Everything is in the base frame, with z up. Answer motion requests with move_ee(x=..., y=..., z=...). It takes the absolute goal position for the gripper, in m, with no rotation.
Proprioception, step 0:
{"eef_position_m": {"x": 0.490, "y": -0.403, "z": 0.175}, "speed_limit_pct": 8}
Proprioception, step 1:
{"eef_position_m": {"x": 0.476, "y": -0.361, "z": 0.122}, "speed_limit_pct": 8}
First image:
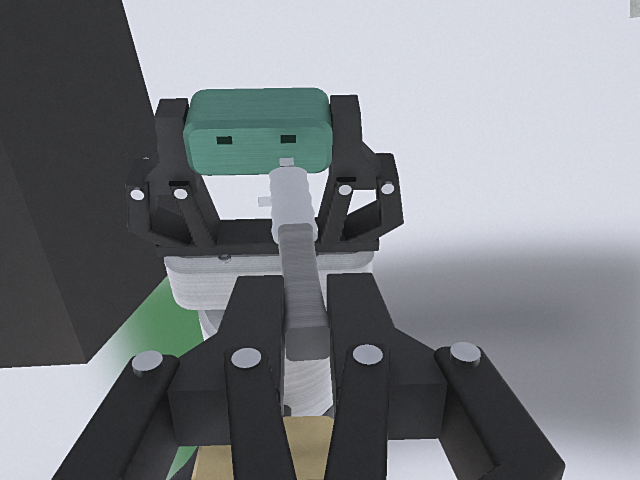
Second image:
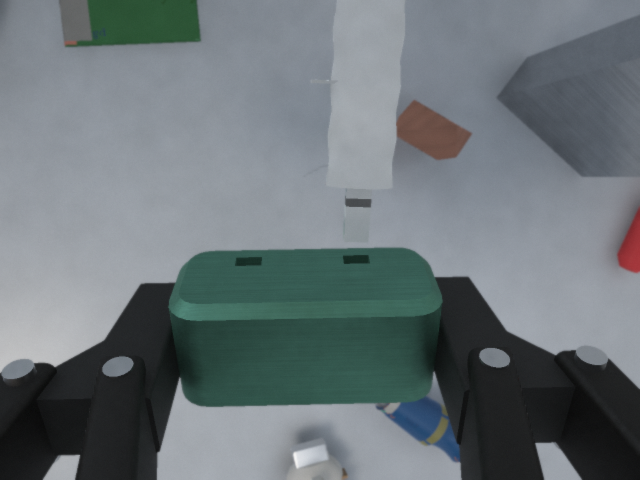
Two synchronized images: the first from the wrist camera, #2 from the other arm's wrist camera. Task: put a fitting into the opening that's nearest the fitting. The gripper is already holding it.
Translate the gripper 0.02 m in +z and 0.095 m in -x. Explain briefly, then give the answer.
Now at {"x": 0.476, "y": -0.361, "z": 0.122}
Move by {"x": -0.095, "y": 0.000, "z": 0.020}
x: 0.476 - 0.095 = 0.381
y: -0.361 + 0.000 = -0.361
z: 0.122 + 0.020 = 0.142
=> move_ee(x=0.381, y=-0.361, z=0.142)

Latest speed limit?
8%
